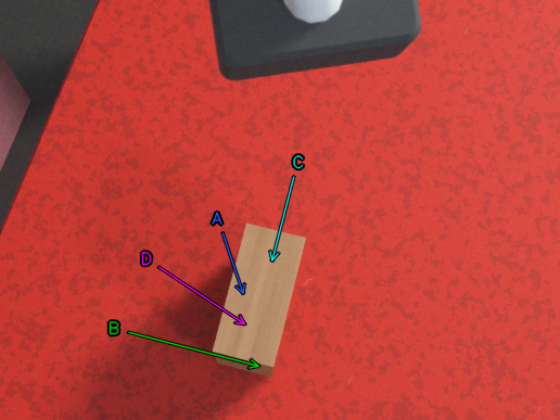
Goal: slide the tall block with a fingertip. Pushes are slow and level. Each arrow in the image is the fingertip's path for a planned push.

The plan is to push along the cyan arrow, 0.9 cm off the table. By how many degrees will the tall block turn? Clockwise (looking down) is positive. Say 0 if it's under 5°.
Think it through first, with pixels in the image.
The push goes from (293, 176) to (272, 260).
In the image, it goes mostly down.
The center of mass is at (259, 303). Projected to the push's height, it's at (259, 310).
The push's line passes through the center of mass.
Pushing down, through the center of mass, slides it with almost no turn.
Answer: 0
